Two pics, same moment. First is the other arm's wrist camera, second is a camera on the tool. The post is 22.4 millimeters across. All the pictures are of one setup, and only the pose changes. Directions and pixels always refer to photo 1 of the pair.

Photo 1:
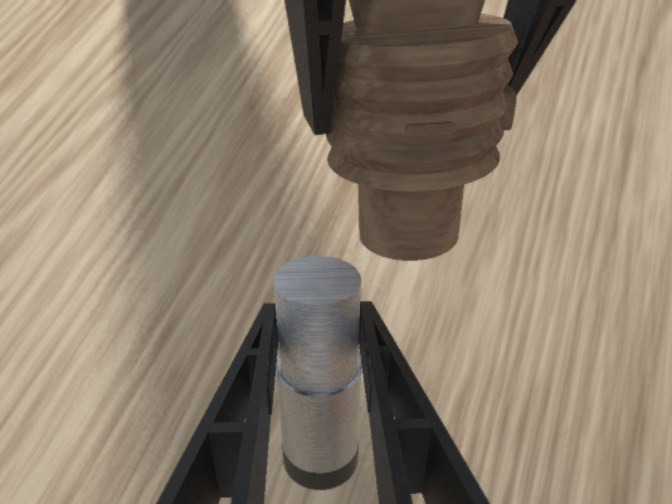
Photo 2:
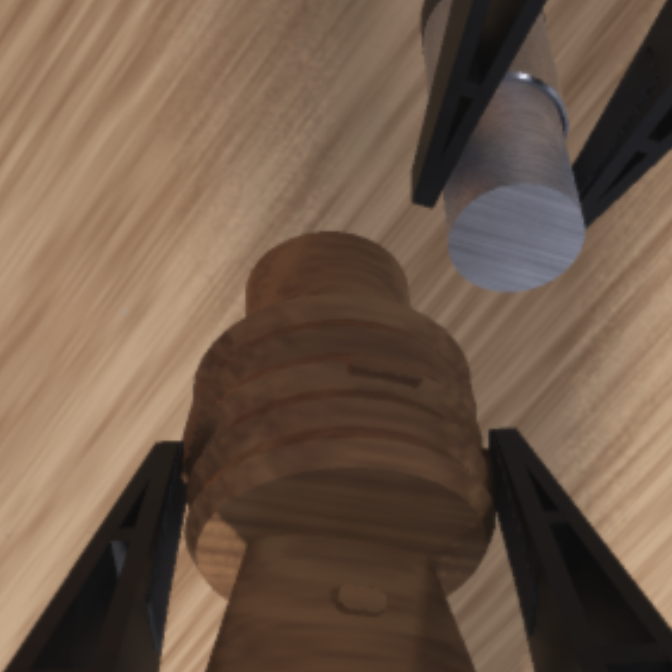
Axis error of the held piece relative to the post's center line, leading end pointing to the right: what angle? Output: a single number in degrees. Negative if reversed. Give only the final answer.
+3
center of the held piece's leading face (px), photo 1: (408, 234)

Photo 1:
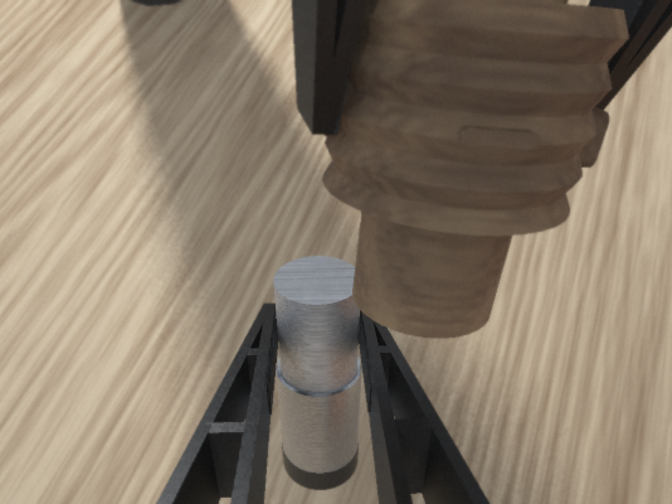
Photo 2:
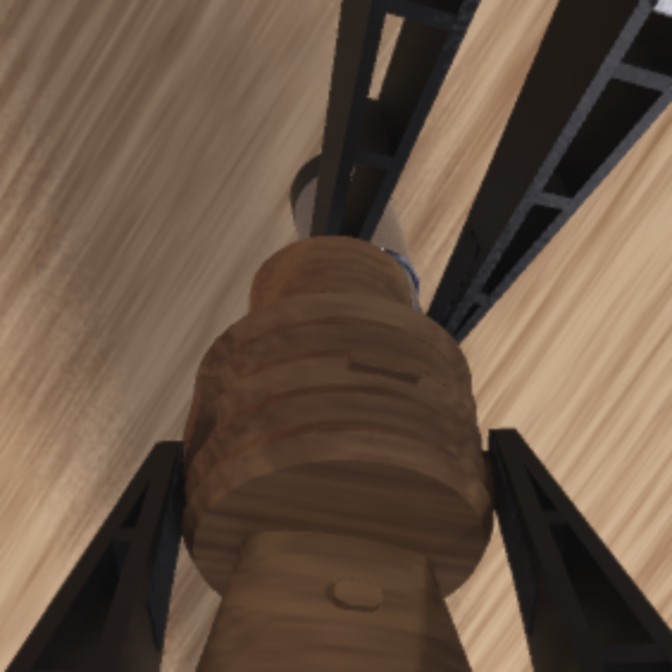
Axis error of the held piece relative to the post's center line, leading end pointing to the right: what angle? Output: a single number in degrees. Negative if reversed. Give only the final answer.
-4
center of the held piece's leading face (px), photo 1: (420, 300)

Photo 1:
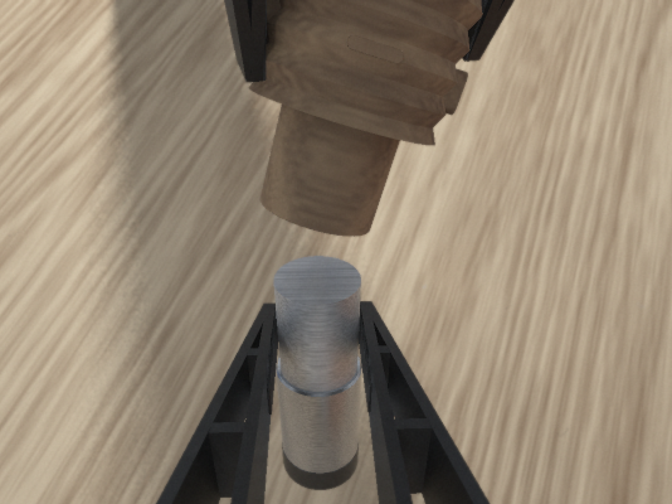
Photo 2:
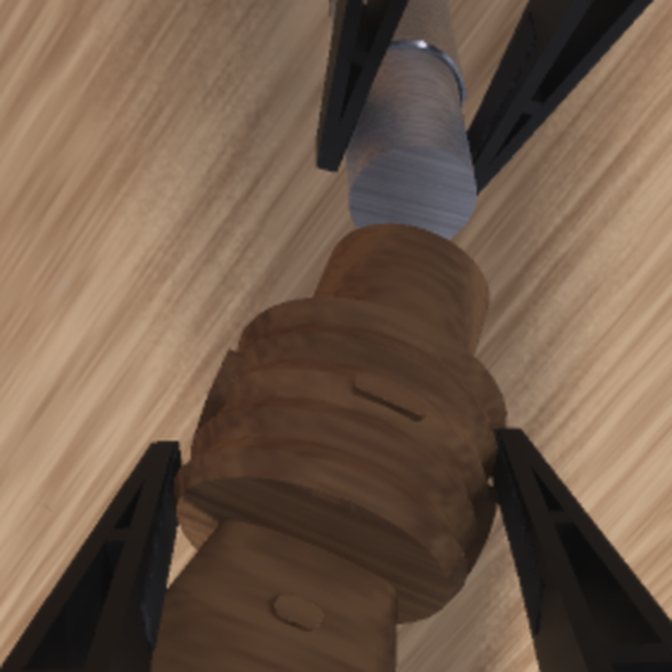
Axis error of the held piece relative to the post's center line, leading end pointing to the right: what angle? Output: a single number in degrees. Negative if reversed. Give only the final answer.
-16
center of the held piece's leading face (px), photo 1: (315, 214)

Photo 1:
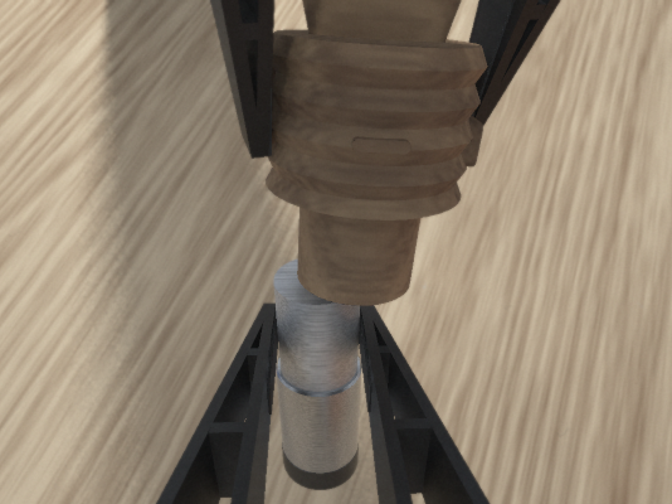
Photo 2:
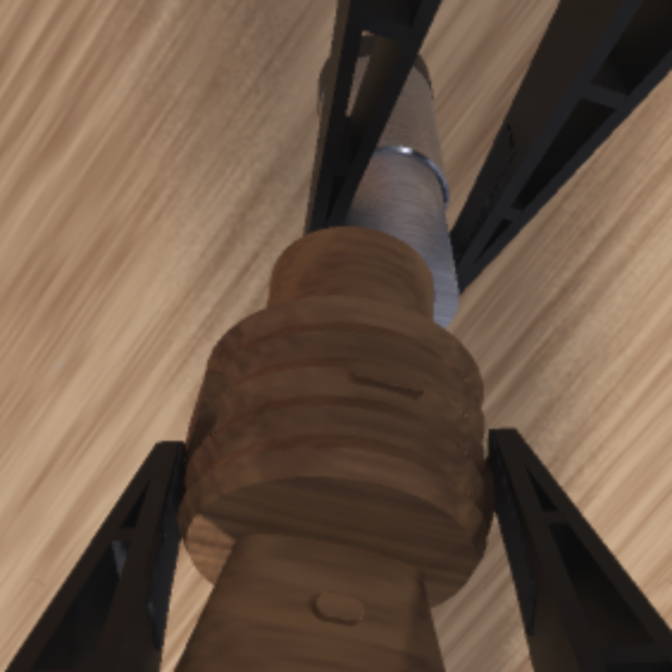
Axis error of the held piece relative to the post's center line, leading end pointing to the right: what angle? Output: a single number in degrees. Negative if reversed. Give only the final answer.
-4
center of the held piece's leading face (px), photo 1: (353, 277)

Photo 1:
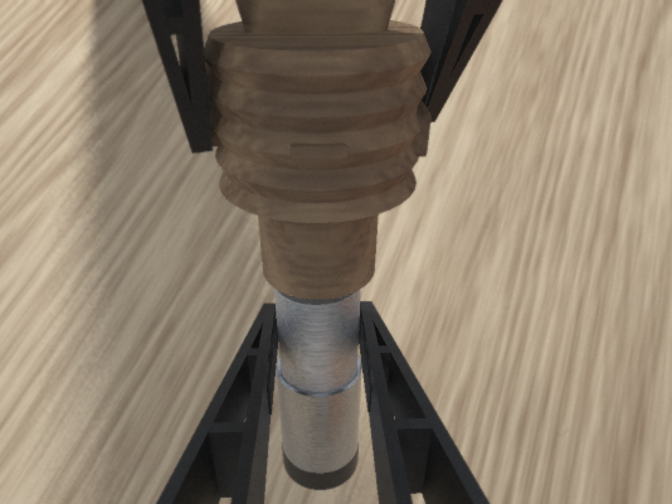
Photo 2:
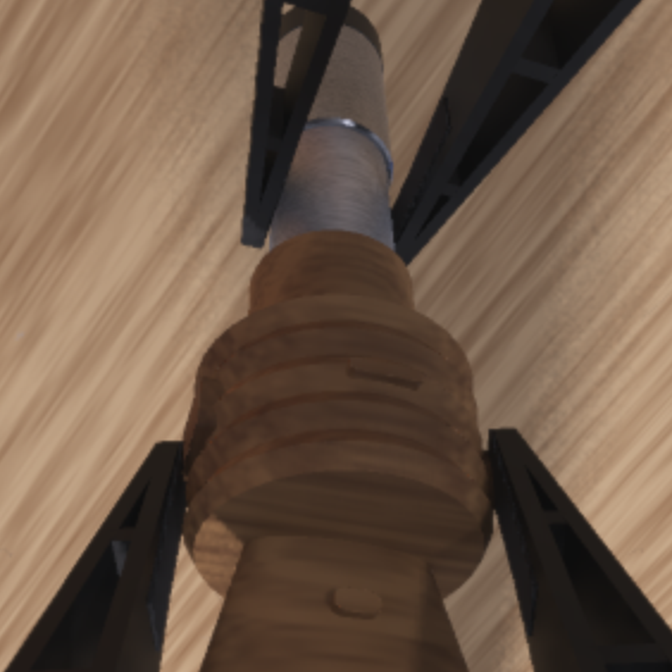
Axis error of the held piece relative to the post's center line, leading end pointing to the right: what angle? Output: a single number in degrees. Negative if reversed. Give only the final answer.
0
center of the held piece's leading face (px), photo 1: (318, 267)
